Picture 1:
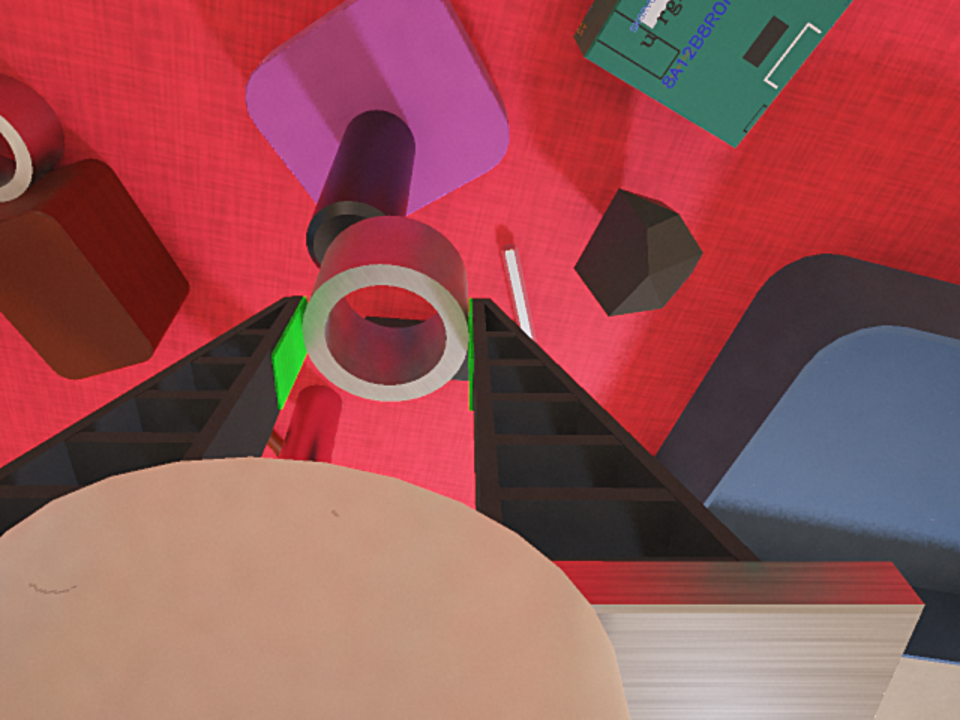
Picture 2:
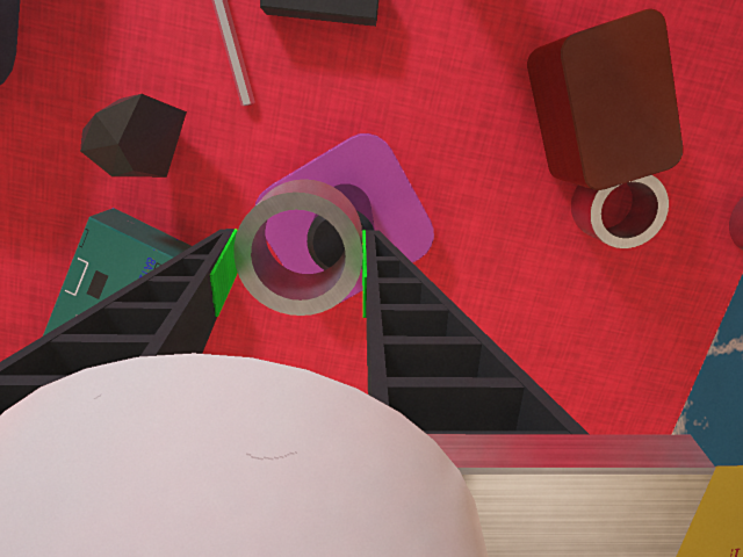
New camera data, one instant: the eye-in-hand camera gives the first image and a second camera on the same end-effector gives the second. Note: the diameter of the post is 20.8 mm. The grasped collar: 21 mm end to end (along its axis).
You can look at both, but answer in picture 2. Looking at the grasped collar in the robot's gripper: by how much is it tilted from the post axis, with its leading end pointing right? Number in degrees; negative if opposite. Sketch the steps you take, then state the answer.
Leading end at [306, 235]
20 mm back along its center line: [298, 255]
If it were straight, that would be at [298, 252]
The difference has a component of 0.4 px left
At about 4.14 px/mm, that's 0.4 / 4.14 = 0.1 mm
Its rear end leans asin(0.1 / 20) = 0° that way
=> 0

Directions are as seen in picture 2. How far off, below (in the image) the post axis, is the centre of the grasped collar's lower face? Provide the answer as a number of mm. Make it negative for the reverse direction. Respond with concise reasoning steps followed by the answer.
Leading end at [306, 235], post at [341, 243]
Gap along the axis ≈ 7.4 mm
Pushed straight on, it lands at [308, 229]
Its miss has a component of 13.3 px up in the image
Scale that way ≈ 3.34 px/mm
Offset = 13.3 / 3.34 = 4.0 mm
=> -4.0

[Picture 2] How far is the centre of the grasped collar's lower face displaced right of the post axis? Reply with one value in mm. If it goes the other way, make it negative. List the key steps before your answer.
Leading end at [306, 235], post at [341, 243]
Gap along the axis ≈ 7.4 mm
Pushed straight on, it lands at [308, 229]
Its miss has a component of 32.3 px left
Scale that way ≈ 3.41 px/mm
Offset = 32.3 / 3.41 = 9.5 mm
=> -9.5

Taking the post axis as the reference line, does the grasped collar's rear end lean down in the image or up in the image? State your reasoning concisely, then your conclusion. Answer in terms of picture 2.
Leading end at [306, 235]
20 mm back along its center line: [298, 255]
If it were straight, that would be at [298, 252]
The difference has a component of 3.1 px down in the image
At about 4.01 px/mm, that's 3.1 / 4.01 = 0.8 mm
Its rear end leans asin(0.8 / 20) = 2° that way, so its leading end points up in the image
=> down
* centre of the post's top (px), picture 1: [352, 249]
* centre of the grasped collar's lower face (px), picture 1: [394, 283]
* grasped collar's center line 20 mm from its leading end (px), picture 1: [386, 336]
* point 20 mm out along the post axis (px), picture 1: [339, 300]
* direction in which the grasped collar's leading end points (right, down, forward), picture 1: [-0.01, -0.59, 0.81]
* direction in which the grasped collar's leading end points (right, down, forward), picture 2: [-0.01, -0.32, 0.95]
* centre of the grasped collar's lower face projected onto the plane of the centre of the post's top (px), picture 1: [397, 265]
